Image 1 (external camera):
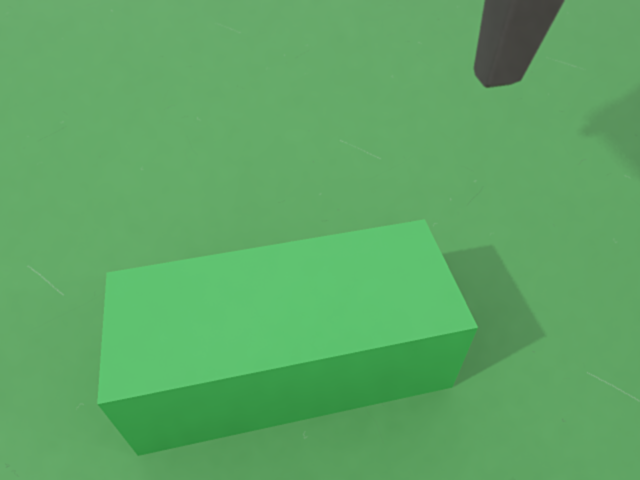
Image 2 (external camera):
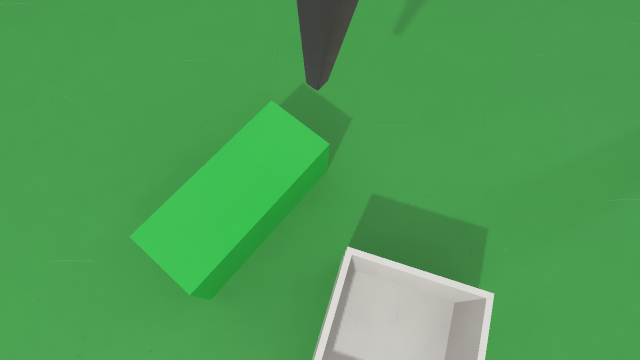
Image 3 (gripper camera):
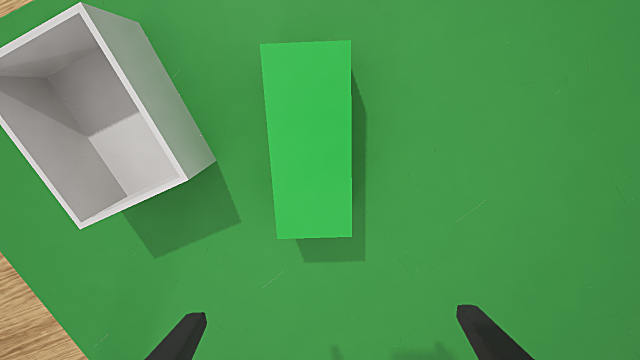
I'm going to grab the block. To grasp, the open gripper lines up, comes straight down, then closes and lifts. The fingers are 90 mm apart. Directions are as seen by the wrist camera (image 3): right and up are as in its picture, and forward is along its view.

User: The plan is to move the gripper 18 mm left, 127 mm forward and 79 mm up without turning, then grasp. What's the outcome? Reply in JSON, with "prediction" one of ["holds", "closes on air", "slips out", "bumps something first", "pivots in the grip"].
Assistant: {"prediction": "holds"}
